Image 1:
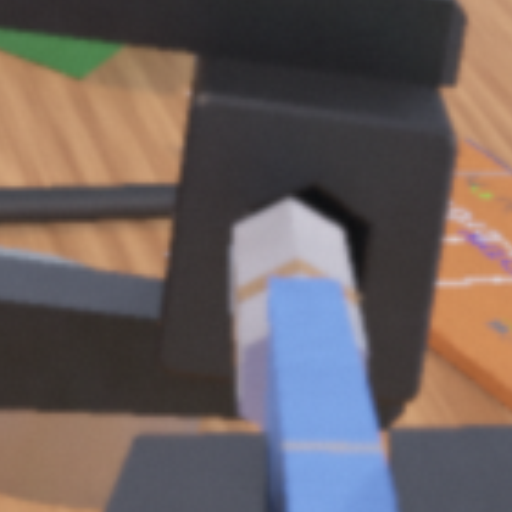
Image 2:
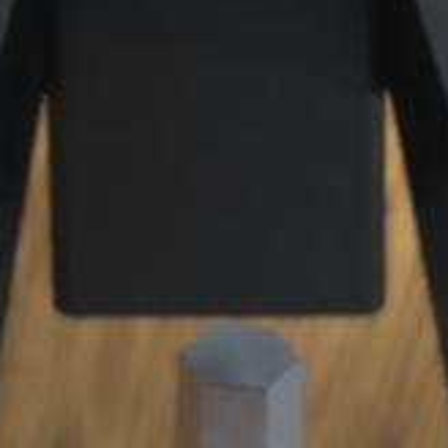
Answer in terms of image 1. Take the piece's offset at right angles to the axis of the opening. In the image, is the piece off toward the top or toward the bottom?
Top
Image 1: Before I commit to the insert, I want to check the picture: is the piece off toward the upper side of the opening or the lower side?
It's off toward the upper side in the picture.
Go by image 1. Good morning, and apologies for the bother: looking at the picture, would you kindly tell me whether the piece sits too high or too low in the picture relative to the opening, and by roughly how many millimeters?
Too high, by 1 mm
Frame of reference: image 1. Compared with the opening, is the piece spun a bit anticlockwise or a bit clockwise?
anticlockwise
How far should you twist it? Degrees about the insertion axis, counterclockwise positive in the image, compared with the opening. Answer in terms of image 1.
-6
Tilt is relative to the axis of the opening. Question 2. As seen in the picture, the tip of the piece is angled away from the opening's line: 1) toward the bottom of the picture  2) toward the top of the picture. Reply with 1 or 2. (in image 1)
2
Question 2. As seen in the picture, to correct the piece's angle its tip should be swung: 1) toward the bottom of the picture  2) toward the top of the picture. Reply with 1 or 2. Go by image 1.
1
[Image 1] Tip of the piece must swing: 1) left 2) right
2
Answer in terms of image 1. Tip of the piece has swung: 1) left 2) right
1
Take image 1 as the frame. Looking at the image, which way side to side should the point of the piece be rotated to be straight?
Right
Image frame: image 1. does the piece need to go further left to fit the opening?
no
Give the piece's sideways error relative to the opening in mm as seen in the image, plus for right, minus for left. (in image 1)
-1 mm
